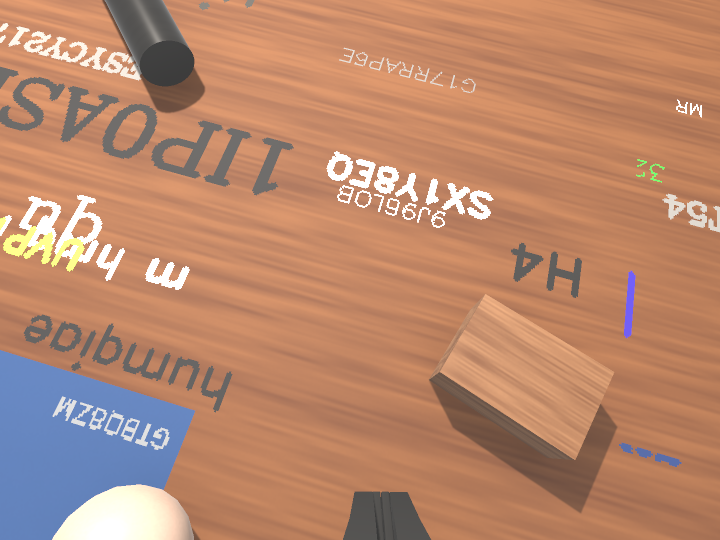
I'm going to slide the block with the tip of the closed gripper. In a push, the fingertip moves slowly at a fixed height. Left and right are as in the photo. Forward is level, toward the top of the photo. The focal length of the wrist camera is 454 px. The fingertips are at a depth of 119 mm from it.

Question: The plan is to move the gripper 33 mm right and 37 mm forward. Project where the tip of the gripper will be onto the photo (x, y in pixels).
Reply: (489, 366)

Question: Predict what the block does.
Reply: It slides, and turns clockwise by about 25° (seen from above).

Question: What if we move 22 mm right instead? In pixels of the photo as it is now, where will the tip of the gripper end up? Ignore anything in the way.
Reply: (464, 506)
